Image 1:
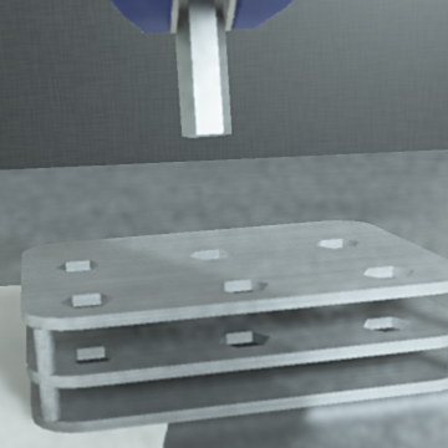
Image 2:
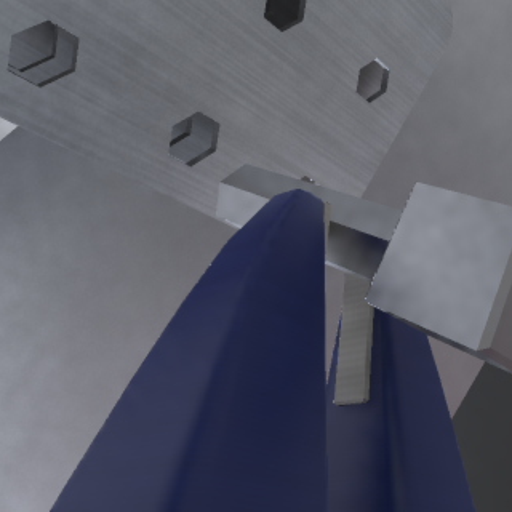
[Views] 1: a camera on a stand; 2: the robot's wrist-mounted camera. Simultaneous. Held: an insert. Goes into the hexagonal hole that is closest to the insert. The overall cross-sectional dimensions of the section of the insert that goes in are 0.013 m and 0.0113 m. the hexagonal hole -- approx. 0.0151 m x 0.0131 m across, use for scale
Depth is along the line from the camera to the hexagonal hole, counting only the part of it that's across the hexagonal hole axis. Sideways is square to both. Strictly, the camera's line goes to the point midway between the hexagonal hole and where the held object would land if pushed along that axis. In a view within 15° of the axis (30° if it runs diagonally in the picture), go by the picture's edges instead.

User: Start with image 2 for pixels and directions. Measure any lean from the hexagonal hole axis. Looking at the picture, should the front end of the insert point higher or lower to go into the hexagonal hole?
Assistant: higher
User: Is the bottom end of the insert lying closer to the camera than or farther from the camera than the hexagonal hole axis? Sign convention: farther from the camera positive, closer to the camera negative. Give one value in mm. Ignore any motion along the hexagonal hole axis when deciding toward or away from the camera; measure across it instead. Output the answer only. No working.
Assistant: -8.8
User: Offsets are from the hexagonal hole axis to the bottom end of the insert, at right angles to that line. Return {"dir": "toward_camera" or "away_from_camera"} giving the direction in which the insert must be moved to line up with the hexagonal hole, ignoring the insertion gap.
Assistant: {"dir": "away_from_camera"}
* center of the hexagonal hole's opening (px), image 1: (242, 286)
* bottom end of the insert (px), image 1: (207, 135)
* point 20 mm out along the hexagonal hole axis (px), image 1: (240, 215)
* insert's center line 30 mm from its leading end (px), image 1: (199, 16)
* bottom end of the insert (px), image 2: (242, 195)
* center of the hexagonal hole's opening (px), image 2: (194, 139)
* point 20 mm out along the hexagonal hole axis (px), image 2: (231, 163)
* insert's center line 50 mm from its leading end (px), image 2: (432, 263)
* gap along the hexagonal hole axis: 42.3 mm
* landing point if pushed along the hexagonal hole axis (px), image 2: (158, 136)
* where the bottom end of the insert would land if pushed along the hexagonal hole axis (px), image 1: (213, 292)
